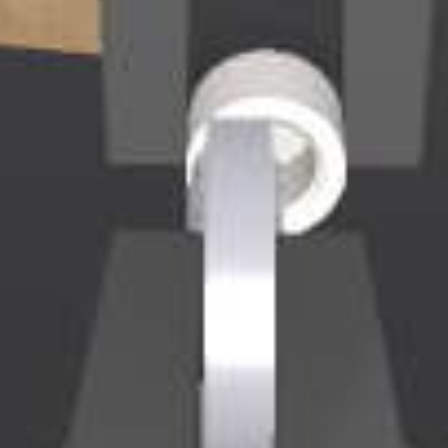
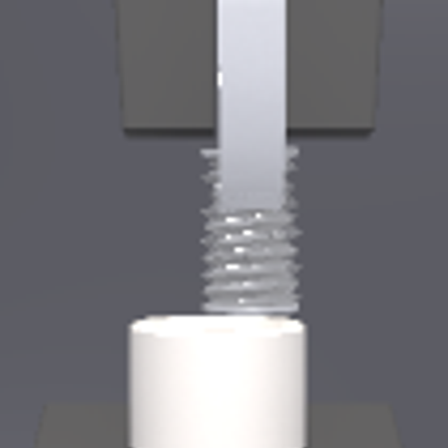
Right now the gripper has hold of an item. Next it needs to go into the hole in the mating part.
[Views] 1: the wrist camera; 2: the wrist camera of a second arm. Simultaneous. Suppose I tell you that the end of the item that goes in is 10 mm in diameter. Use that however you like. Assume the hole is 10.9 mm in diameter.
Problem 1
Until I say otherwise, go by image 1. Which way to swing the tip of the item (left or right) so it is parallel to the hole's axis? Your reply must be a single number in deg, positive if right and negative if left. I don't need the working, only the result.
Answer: 1
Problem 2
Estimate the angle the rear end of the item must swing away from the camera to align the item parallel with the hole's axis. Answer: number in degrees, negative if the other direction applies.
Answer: 0
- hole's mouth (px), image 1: (266, 171)
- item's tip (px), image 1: (235, 174)
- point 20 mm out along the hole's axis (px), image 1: (268, 267)
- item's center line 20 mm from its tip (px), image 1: (236, 271)
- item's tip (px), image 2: (251, 310)
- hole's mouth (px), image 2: (217, 323)
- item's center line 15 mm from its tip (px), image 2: (249, 159)
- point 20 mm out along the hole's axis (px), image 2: (217, 121)
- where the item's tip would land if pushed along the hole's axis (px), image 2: (251, 323)
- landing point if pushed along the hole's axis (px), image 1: (235, 168)
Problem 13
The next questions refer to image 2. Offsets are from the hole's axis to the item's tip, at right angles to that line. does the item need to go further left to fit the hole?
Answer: yes
